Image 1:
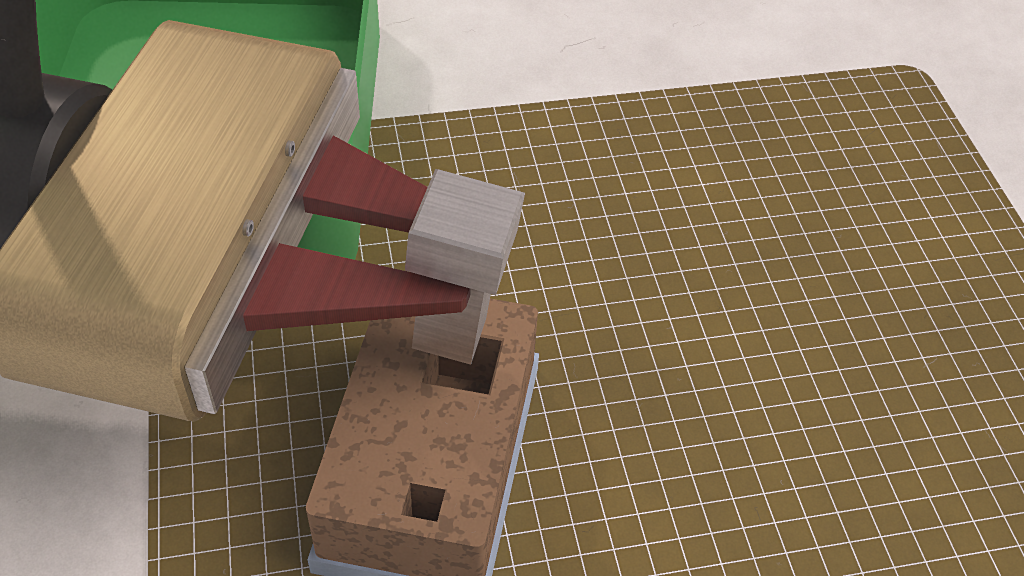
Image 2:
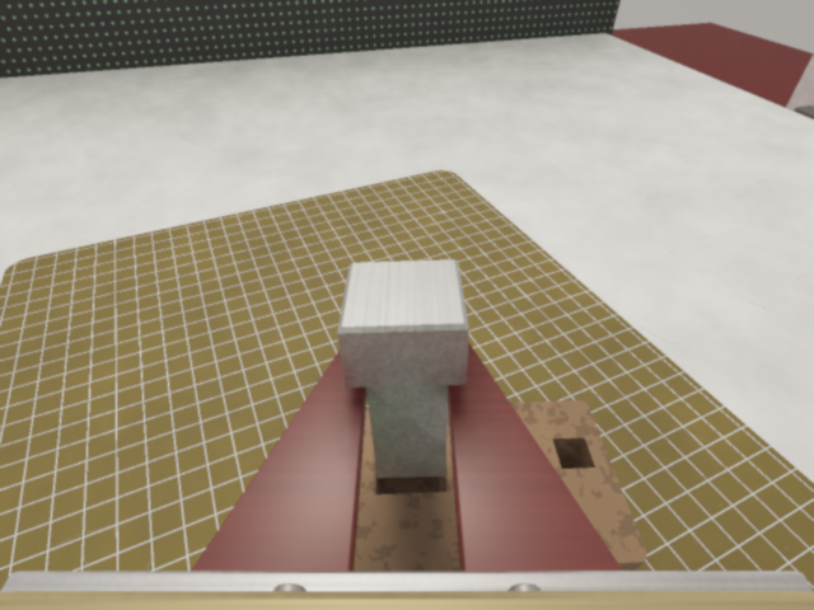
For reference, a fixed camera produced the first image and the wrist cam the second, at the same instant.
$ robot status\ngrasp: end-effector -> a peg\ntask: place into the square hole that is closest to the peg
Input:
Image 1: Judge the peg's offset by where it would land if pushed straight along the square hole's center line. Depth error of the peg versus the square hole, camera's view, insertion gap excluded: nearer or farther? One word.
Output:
farther
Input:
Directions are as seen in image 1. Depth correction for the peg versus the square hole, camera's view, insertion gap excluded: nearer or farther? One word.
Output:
nearer
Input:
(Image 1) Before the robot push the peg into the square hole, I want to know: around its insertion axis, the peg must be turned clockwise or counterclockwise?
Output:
Counterclockwise
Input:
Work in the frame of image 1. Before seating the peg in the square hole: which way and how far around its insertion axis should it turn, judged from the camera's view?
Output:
counterclockwise 3°
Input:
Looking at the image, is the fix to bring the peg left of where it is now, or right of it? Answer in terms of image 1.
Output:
The fix is to bring it right.
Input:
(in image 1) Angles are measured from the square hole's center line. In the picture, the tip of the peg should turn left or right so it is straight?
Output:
right
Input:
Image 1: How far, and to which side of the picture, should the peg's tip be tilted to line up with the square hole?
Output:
6° to the right
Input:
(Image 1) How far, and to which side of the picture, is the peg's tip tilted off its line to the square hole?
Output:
6° to the left
